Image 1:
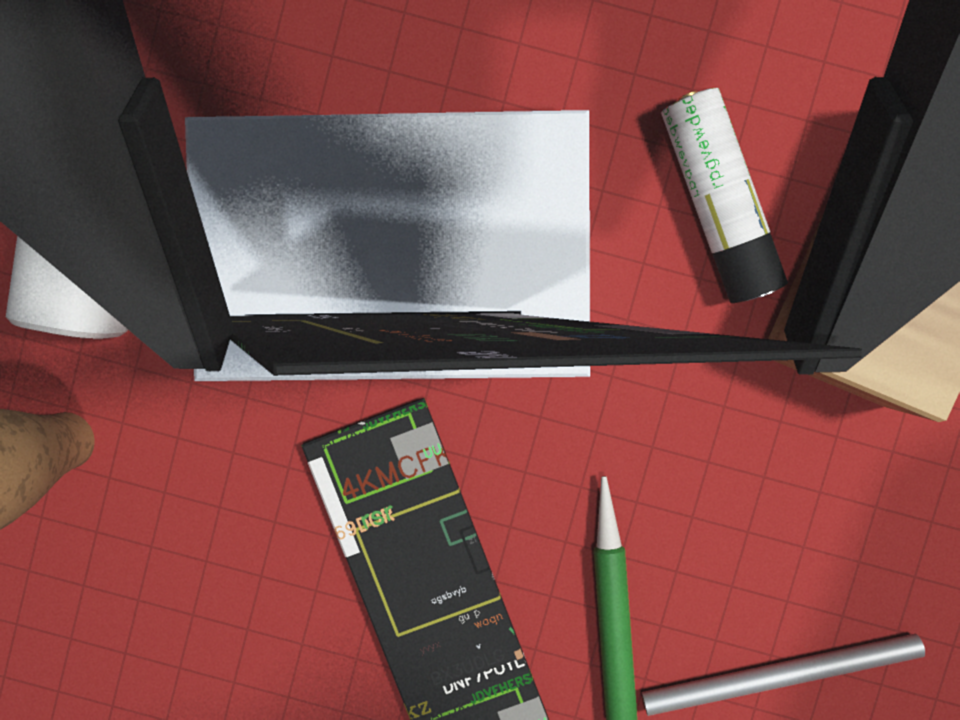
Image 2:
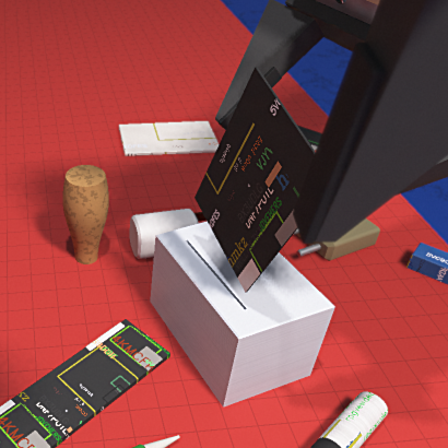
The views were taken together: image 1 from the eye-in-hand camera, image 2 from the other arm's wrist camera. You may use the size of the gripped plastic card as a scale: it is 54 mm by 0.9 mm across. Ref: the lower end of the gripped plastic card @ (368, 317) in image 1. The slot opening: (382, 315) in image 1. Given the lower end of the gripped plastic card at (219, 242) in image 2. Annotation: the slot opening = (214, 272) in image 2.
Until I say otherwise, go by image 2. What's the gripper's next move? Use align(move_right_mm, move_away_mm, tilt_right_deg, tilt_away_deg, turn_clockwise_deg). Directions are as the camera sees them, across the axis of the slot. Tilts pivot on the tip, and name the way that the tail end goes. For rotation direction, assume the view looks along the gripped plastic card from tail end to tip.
align(-0.1, -0.1, -12, 18, -1)
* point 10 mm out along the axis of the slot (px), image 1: (375, 316)
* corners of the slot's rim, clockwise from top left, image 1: (249, 314), (516, 310), (516, 317), (249, 321)
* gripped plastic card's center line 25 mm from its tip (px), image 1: (407, 324)
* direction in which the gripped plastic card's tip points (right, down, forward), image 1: [-0.35, -0.09, 0.93]
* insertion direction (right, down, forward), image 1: [0.02, -0.07, 1.00]
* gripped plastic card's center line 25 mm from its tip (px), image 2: (236, 214)
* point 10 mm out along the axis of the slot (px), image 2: (216, 257)
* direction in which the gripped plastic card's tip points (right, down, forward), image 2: [-0.08, 0.51, 0.86]
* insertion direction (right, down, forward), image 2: [0.03, 0.78, 0.62]
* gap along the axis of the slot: 18.8 mm
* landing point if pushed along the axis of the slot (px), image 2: (214, 272)
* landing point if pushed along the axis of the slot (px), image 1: (382, 315)
